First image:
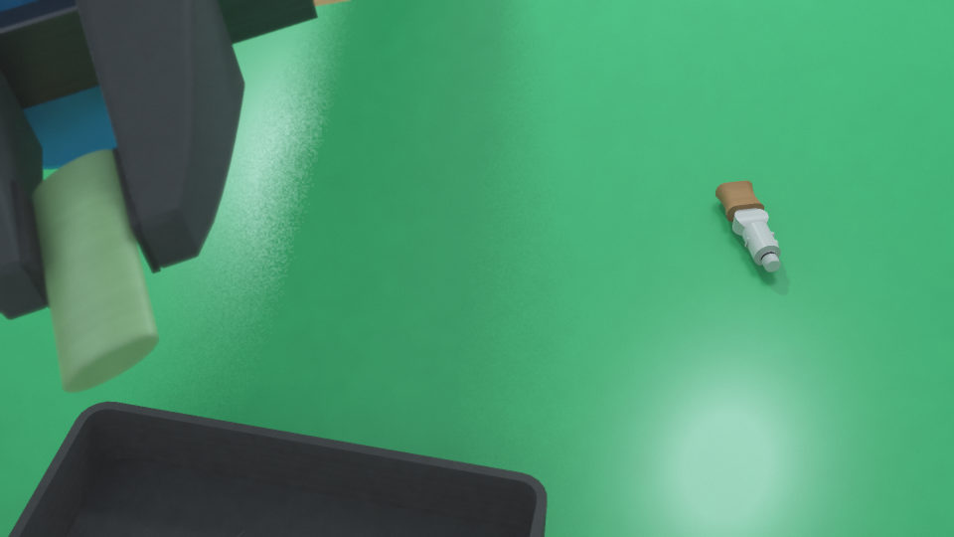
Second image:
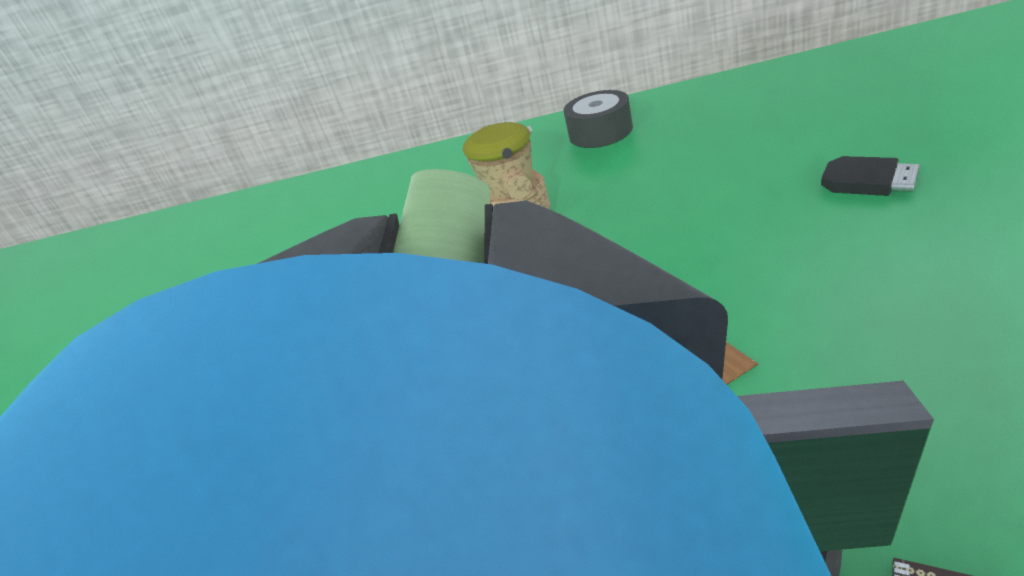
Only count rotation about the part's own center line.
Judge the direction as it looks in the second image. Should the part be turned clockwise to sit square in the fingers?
No
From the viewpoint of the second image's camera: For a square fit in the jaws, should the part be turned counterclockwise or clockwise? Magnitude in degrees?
17° counterclockwise
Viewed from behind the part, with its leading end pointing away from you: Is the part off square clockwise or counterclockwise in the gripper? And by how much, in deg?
17° clockwise
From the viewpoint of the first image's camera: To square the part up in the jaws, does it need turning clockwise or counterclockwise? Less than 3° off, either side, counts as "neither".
Clockwise
